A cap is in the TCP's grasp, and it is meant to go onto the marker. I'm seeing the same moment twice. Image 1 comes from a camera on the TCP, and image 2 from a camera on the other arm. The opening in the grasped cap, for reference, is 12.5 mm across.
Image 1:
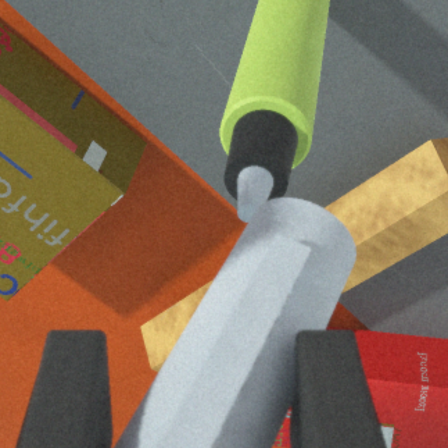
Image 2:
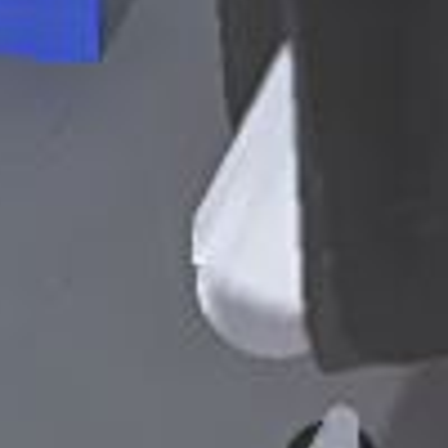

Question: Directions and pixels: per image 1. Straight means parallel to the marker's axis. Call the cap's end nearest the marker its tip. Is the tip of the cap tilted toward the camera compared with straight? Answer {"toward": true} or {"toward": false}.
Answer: {"toward": true}
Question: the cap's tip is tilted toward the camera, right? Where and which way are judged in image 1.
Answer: yes
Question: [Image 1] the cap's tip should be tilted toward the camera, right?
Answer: no
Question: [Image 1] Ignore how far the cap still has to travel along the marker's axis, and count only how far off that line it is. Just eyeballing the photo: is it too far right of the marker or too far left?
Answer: It's too far right.
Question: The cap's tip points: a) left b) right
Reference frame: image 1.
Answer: b
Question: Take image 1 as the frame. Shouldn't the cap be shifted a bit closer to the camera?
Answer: No
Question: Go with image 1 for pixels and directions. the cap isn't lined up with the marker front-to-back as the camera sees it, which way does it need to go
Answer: back, away from the camera
